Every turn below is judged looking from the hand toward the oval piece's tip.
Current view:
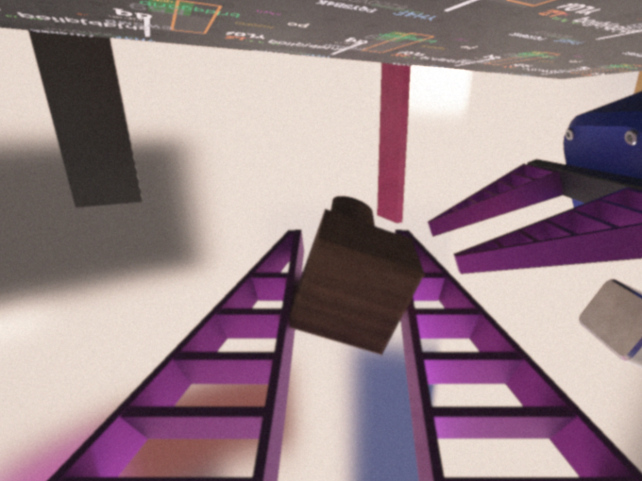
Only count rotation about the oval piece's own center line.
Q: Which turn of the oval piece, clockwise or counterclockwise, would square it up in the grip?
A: counterclockwise
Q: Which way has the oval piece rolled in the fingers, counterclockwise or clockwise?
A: clockwise
